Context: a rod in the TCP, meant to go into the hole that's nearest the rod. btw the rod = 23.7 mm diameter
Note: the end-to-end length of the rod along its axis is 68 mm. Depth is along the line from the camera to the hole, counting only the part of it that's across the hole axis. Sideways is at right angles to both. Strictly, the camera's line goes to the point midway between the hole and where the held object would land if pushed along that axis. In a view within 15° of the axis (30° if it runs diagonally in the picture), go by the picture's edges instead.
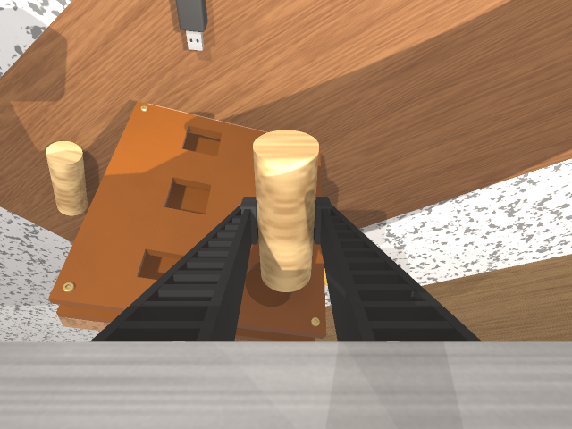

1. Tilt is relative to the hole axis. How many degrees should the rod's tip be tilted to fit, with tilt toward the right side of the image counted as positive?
-20°
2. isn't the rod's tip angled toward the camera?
yes
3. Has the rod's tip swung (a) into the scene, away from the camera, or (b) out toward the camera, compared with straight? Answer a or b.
b
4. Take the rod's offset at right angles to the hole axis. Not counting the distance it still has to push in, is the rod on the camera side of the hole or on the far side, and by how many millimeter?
On the far side, 5.7 mm.
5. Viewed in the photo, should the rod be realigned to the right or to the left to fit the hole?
Left
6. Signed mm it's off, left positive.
-4.2 mm
